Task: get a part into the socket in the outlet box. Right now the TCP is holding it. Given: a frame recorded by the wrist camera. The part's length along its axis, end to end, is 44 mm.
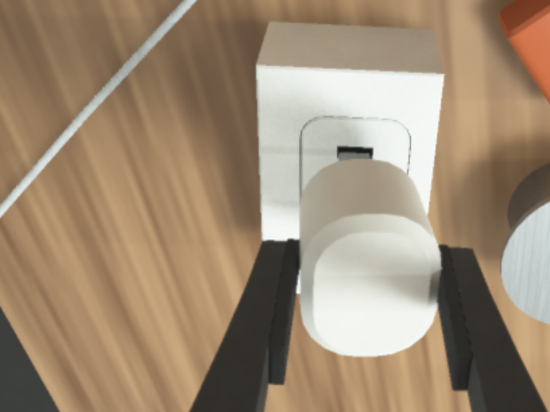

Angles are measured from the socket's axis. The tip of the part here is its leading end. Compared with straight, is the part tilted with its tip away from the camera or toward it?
It's tilted with its tip away from the camera.
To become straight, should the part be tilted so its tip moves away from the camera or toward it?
It should be tilted so its tip moves toward the camera.
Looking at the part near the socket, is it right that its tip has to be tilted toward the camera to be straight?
Yes
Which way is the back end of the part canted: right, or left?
It's canted right.
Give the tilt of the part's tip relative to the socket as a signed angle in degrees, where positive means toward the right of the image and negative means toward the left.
-4°
